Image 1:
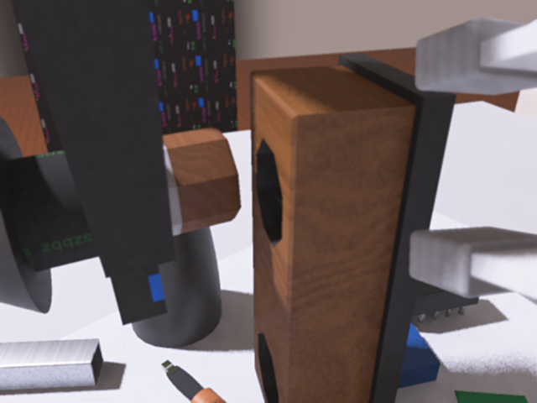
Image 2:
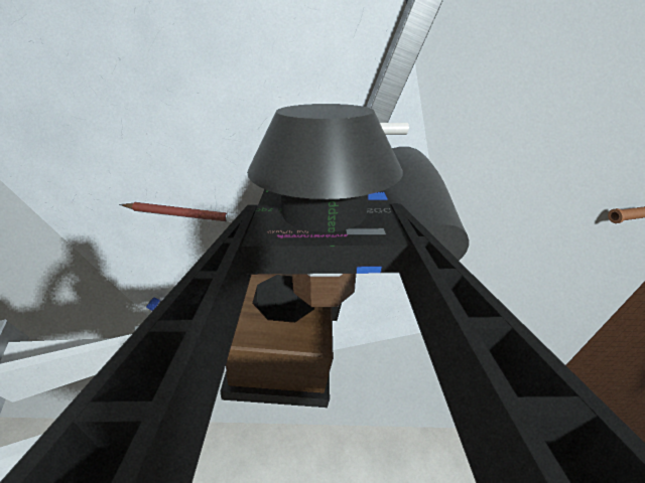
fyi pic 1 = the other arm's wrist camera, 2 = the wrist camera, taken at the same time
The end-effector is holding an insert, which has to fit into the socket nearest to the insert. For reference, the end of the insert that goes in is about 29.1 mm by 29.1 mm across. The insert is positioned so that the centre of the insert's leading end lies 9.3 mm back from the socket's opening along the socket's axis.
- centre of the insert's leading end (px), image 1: [226, 173]
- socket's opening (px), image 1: [268, 193]
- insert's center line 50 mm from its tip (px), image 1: [65, 207]
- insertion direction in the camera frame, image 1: [0.97, -0.12, 0.22]
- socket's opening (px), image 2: [285, 296]
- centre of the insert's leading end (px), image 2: [323, 285]
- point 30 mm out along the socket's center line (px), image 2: [288, 250]
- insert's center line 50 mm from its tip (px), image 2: [324, 193]
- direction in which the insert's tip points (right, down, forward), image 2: [0.00, 0.85, 0.53]
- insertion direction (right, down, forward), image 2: [-0.13, 0.82, 0.56]
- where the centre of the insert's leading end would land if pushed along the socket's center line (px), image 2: [321, 298]
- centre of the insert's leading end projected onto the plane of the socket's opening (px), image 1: [254, 171]

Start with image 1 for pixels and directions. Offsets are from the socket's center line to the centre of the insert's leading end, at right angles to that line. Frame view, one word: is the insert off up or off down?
up

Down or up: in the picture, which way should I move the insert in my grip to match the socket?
down

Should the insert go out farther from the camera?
No

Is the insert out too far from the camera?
Yes

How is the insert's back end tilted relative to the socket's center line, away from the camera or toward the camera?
toward

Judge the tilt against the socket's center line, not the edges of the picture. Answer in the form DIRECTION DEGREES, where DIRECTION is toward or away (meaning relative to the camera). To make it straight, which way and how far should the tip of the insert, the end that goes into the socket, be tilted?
toward 6
